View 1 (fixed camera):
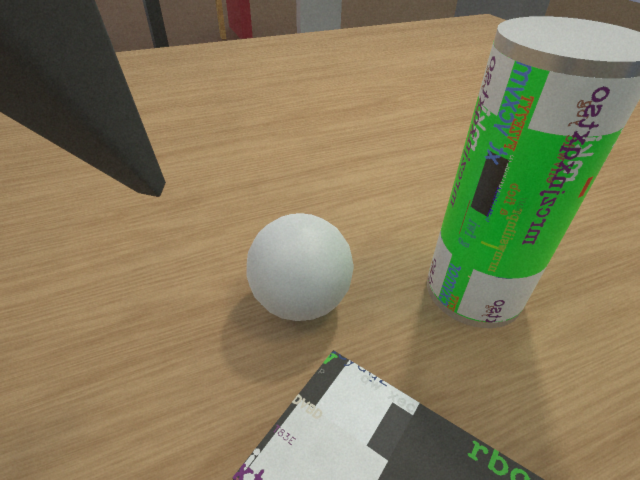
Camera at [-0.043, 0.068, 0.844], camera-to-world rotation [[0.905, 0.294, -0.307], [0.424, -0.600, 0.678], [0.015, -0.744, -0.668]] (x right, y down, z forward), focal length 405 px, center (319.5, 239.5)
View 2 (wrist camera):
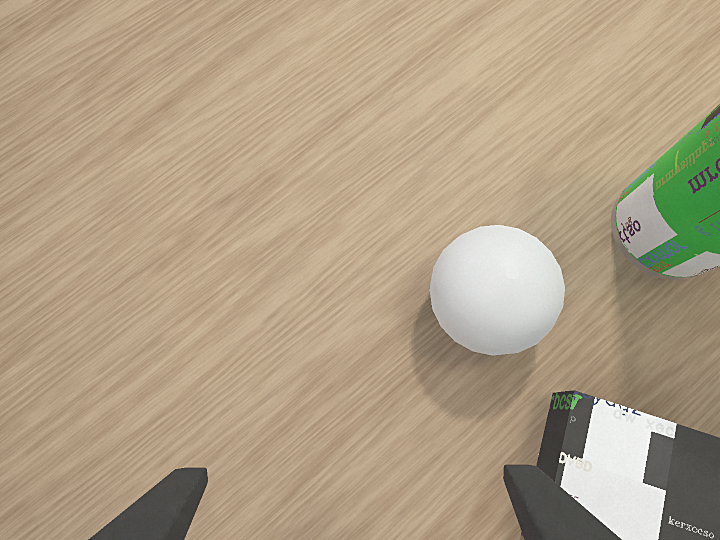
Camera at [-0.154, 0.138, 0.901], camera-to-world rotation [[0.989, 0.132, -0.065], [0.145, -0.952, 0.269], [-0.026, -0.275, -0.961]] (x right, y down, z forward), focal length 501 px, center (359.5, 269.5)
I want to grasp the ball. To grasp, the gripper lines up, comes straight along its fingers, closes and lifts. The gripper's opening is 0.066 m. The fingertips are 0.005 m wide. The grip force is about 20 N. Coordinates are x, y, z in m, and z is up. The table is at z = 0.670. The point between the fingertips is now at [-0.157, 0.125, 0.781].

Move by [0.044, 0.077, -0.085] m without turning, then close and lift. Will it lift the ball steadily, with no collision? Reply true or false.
true

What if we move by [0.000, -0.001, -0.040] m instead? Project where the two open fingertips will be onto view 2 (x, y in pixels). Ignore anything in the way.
[249, 461] and [469, 459]
